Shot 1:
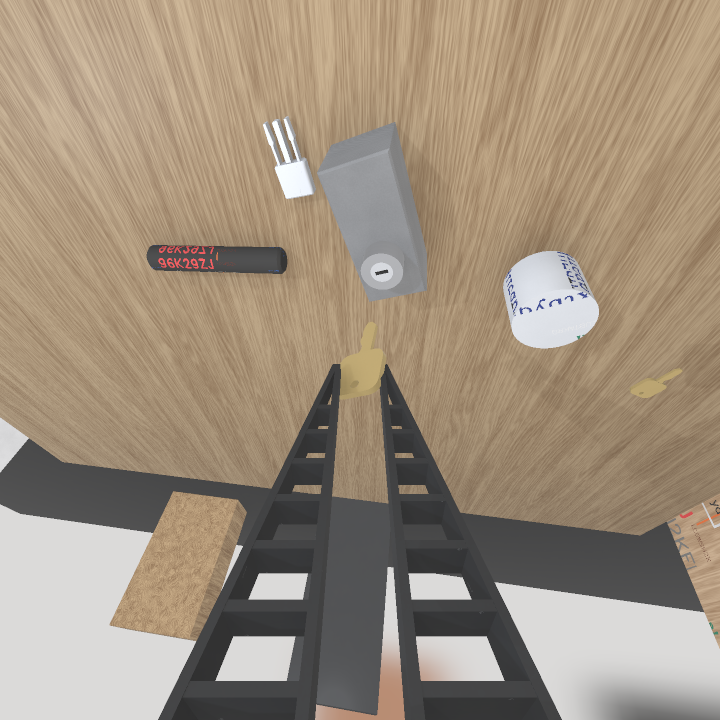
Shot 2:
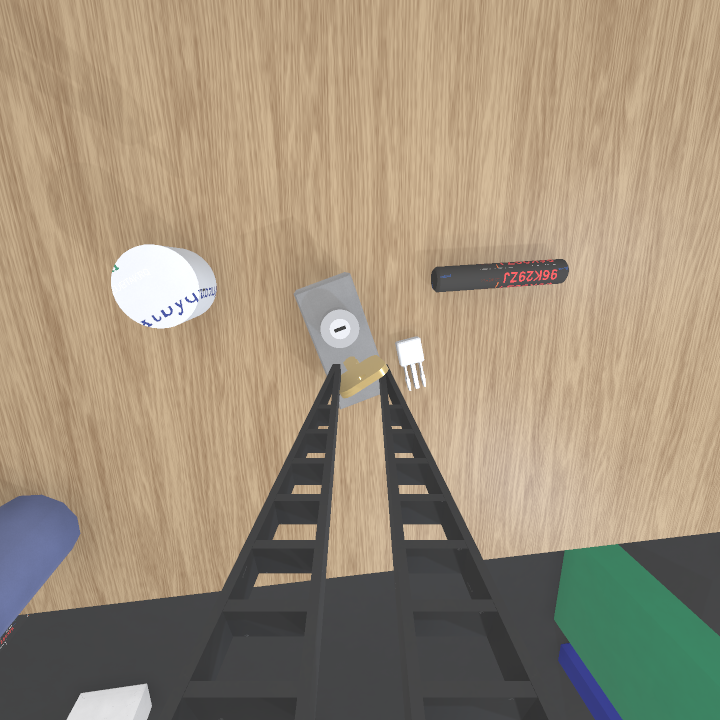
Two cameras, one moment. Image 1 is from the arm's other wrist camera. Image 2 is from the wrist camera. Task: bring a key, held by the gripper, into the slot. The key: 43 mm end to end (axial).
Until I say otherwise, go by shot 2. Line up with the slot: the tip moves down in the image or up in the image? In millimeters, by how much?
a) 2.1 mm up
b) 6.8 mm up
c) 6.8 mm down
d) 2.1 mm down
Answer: b
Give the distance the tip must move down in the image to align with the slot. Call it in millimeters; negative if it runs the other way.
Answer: -6.8
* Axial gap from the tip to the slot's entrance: 52.8 mm
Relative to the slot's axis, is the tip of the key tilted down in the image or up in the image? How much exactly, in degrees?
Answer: Down, 1 degree
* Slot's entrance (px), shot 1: (381, 272)
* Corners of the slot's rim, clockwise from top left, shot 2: (333, 329), (345, 325), (346, 328), (335, 332)
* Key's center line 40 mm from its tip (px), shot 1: (355, 389)
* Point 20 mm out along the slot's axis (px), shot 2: (342, 334)
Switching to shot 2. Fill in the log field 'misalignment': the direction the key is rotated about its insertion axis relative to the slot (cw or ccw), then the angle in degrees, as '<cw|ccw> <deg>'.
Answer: ccw 11
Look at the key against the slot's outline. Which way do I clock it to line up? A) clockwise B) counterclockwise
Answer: A
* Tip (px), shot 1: (371, 323)
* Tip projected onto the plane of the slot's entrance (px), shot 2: (341, 339)
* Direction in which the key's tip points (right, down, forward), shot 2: [-0.18, -0.23, 0.96]
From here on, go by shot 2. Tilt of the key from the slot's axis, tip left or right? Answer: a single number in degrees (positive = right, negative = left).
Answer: -3
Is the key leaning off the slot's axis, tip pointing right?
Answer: No
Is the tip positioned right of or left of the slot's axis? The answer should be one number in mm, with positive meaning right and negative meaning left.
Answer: 0.7
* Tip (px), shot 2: (349, 359)
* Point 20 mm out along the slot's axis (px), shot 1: (378, 293)
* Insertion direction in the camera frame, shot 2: [-0.13, -0.25, 0.96]
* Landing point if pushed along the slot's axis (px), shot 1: (381, 262)
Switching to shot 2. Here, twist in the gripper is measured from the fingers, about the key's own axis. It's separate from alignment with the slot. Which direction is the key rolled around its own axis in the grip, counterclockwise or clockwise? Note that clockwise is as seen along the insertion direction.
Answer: Counterclockwise
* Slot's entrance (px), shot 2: (340, 329)
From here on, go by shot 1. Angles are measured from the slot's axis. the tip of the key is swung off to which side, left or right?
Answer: right
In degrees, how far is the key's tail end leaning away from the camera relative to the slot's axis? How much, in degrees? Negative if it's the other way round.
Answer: 1
